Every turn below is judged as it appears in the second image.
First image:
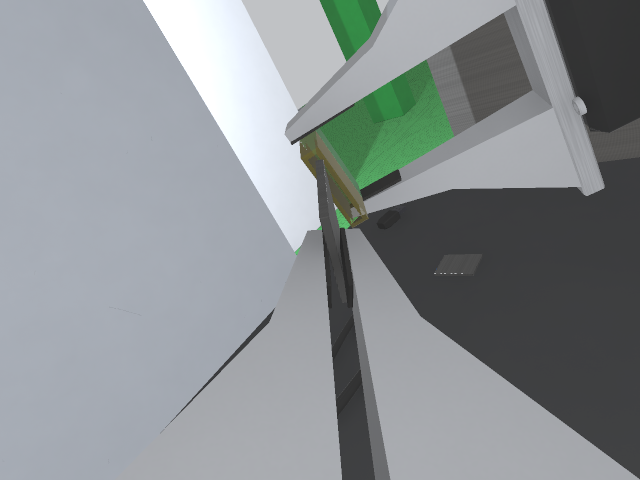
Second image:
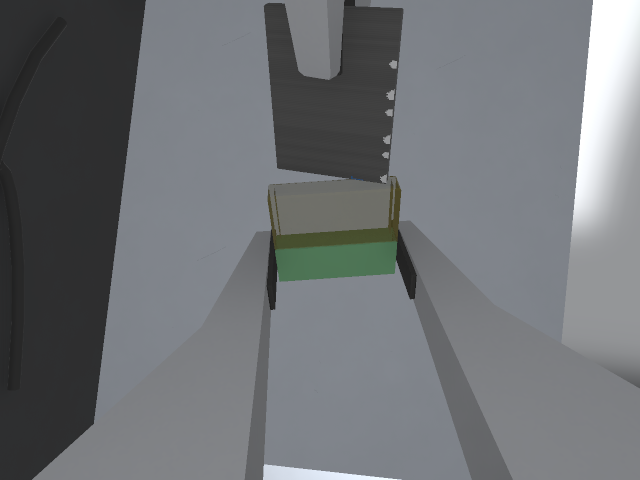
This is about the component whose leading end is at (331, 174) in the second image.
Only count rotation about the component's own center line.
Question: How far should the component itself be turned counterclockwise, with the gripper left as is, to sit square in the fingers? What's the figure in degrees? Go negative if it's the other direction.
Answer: -12
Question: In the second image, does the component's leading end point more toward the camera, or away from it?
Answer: Away
